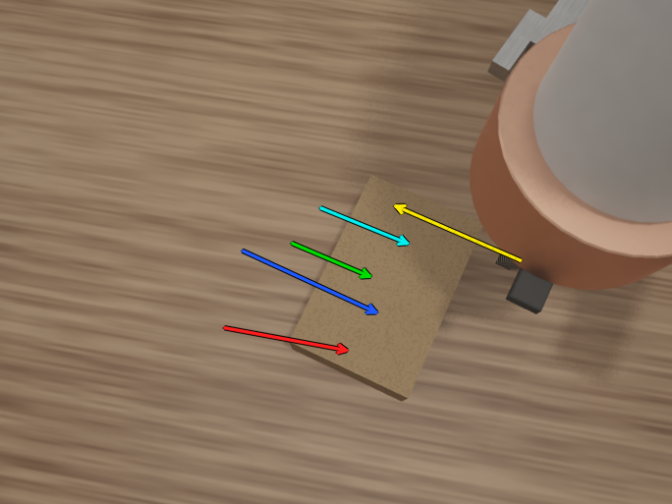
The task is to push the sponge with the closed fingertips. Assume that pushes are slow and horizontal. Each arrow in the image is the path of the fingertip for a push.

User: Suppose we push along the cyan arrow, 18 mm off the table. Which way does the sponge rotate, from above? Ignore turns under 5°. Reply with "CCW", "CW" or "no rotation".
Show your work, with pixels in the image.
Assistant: The push goes from (321, 208) to (407, 243).
In the image, it goes mostly right.
The center of mass is at (386, 287).
The push's line passes above the center of mass.
Pushing right, above the center of mass, turns it clockwise.
Answer: CW
